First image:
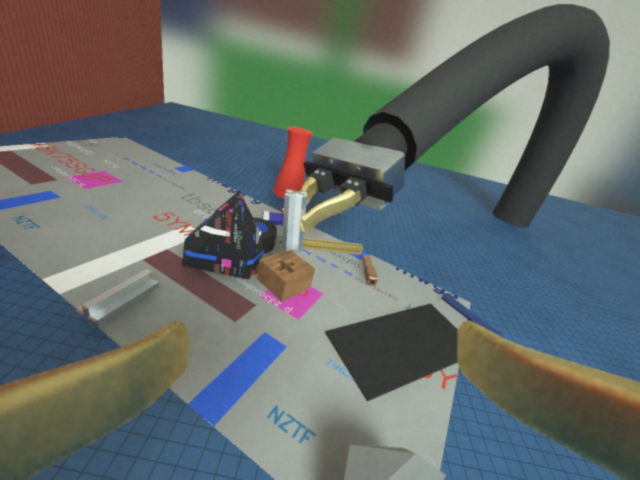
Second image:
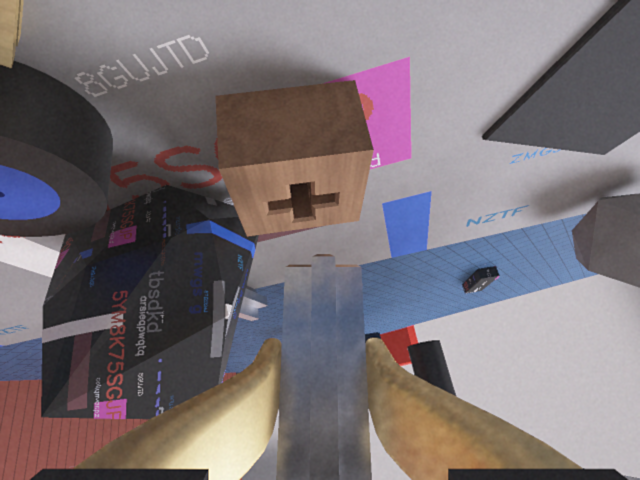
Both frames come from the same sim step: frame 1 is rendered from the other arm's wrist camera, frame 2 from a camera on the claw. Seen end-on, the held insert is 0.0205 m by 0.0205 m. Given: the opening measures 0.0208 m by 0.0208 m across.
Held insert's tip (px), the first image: (292, 248)
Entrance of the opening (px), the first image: (285, 265)
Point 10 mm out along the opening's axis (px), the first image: (287, 256)
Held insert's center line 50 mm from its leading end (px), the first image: (295, 196)
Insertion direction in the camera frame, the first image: [-0.21, 0.84, 0.50]
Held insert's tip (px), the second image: (323, 266)
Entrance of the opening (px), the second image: (302, 204)
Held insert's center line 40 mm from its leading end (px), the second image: (323, 428)
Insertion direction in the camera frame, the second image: [-0.15, -0.90, 0.41]
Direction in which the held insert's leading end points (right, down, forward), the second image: [0.00, -0.91, 0.42]
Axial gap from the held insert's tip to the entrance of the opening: 21 mm
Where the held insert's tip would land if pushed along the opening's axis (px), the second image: (312, 201)
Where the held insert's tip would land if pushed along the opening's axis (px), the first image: (288, 266)
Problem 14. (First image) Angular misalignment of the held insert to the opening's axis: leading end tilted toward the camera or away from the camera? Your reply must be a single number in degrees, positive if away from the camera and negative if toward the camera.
-5.9
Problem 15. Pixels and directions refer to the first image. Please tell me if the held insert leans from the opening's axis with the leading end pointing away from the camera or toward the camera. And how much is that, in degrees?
Toward, 5.9°
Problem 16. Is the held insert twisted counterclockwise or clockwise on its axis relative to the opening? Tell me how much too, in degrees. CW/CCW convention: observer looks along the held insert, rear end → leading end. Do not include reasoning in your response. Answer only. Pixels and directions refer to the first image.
0.0°
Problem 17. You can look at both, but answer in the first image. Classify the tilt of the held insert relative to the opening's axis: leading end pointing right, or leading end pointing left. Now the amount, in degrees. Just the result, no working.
Right, 6.5°
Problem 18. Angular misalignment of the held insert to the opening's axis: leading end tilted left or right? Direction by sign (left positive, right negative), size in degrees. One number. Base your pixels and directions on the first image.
-6.5
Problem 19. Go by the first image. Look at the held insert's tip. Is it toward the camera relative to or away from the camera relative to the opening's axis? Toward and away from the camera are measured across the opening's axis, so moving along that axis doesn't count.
Toward
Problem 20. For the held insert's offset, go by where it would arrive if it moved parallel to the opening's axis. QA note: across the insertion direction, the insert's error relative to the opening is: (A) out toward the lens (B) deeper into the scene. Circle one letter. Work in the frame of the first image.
A
